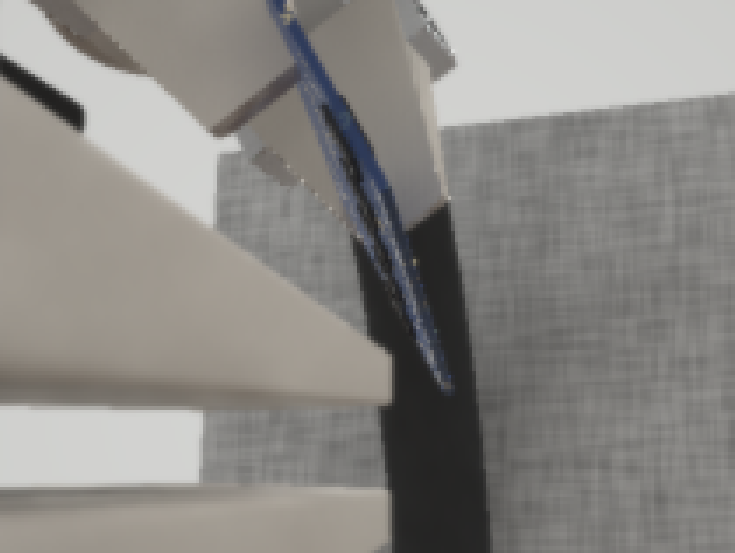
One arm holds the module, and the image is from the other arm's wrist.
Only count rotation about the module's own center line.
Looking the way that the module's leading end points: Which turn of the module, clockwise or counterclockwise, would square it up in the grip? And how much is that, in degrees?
18 deg clockwise
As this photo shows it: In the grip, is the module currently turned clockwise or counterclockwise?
Clockwise
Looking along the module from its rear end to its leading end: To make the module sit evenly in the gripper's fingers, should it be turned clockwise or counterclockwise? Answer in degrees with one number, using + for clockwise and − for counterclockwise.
18
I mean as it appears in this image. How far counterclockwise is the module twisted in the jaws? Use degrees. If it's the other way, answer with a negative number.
-18
